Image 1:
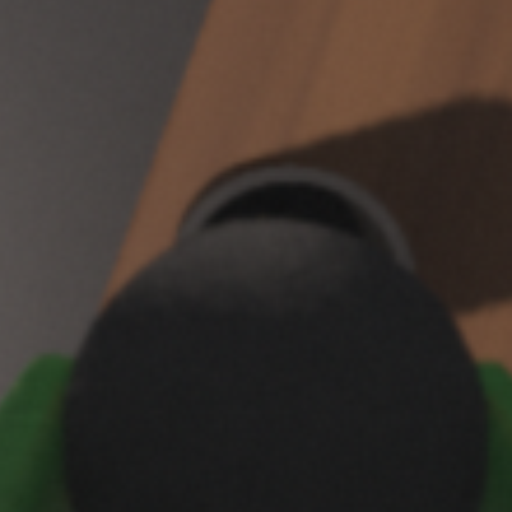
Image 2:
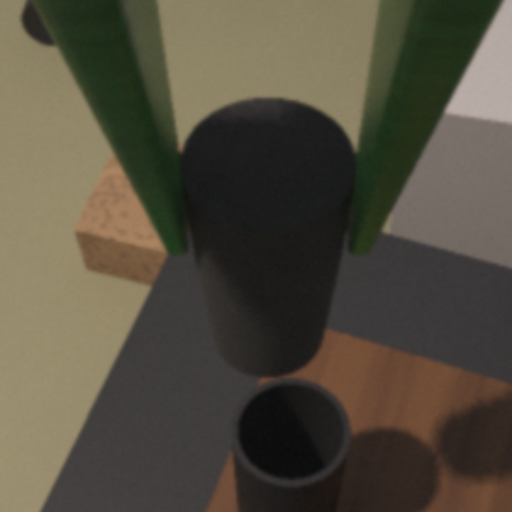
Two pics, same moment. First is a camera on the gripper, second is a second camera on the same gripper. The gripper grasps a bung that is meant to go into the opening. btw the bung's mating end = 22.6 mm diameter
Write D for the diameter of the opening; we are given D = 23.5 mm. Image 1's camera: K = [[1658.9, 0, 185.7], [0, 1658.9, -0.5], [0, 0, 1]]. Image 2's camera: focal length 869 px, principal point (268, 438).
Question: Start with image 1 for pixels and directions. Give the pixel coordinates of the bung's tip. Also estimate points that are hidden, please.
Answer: (254, 348)
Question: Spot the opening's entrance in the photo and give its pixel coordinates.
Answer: (290, 293)
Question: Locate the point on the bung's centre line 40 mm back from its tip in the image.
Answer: (274, 435)
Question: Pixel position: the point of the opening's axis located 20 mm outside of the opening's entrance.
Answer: (301, 315)
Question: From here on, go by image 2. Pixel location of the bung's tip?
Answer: (268, 329)
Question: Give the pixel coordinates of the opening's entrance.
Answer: (290, 430)
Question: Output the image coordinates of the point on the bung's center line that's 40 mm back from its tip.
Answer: (268, 166)
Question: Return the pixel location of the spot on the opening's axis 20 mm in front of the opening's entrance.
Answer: (293, 387)
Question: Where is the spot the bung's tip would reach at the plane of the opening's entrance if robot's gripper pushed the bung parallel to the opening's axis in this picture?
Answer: (268, 431)
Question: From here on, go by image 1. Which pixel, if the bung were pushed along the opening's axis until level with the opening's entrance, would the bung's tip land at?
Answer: (243, 293)
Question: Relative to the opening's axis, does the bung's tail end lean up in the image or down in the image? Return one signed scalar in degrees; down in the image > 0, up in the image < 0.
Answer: -1
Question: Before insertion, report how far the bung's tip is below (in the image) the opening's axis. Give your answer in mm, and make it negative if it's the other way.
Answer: 0
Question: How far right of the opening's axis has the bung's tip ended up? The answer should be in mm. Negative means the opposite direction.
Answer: -5
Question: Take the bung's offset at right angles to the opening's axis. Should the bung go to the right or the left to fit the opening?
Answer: It should go to the right.
